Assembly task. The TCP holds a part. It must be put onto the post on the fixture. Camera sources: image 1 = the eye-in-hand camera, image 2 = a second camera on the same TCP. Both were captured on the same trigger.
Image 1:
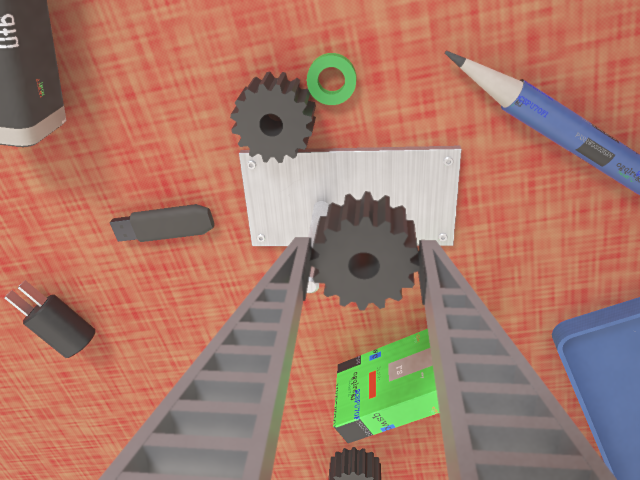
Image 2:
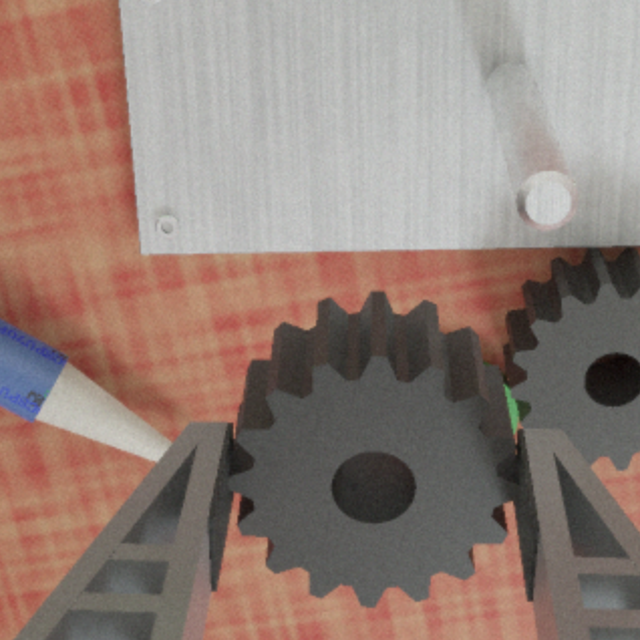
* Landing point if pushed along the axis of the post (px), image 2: [372, 394]

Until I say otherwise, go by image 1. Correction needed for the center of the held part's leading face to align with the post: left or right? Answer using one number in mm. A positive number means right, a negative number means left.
-19.0

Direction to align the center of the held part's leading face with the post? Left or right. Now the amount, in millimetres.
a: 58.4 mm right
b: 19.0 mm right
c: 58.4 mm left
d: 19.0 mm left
d

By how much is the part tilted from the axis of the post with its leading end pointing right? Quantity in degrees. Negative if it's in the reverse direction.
1.3

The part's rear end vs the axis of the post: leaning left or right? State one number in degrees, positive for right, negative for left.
-1.3

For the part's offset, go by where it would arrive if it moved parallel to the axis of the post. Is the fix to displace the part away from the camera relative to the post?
Yes

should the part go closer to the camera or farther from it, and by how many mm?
farther from the camera, 29.0 mm
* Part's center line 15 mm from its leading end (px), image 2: [373, 471]
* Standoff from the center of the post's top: 6.1 mm
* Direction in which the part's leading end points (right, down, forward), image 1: [0.10, -0.49, 0.87]
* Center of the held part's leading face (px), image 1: [365, 237]
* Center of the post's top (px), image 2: [548, 203]
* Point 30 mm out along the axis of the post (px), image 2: [575, 288]
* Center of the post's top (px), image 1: [308, 286]
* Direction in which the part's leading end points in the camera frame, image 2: [0.06, -0.48, 0.87]
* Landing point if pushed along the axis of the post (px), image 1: [365, 228]
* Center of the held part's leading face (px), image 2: [372, 413]
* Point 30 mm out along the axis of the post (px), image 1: [300, 339]
